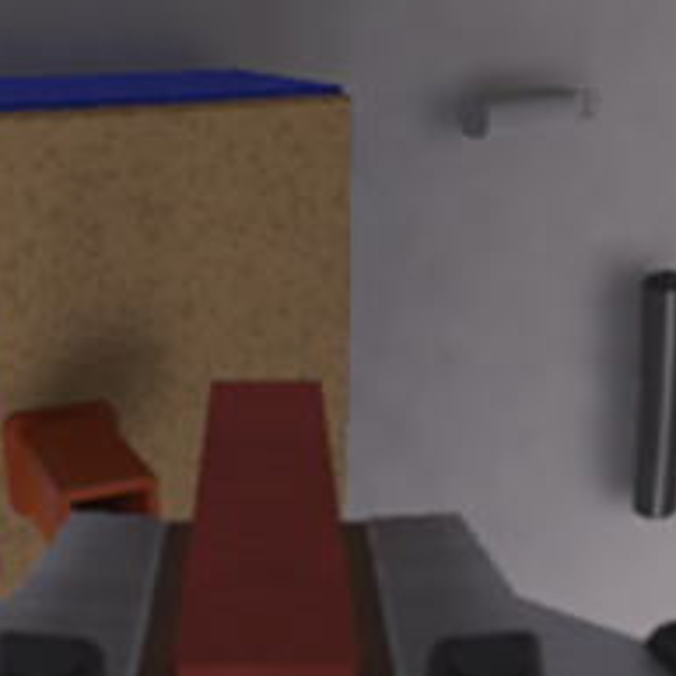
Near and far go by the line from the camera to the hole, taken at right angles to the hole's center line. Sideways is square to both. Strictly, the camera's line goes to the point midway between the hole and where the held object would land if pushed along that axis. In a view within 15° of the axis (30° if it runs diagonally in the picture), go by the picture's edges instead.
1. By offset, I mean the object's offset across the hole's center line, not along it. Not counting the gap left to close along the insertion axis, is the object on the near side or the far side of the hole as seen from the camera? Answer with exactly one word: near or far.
near

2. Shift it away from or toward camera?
Away

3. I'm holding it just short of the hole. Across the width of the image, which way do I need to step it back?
To the left.

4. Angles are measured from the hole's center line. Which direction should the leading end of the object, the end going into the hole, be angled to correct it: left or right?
left

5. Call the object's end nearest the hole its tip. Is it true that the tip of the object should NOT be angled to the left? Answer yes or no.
no
